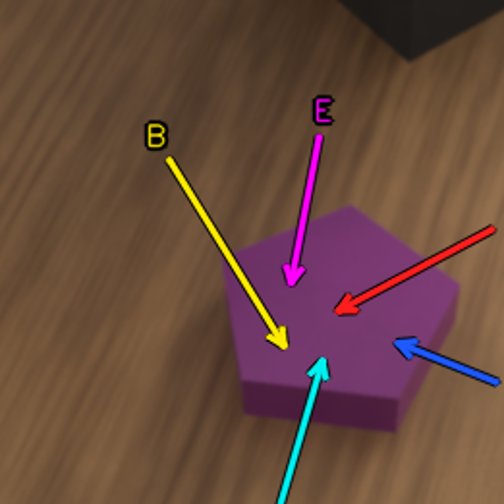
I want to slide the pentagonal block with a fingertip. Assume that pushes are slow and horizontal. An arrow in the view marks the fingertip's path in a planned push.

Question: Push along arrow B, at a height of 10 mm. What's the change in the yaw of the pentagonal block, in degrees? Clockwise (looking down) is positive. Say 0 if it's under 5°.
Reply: -36
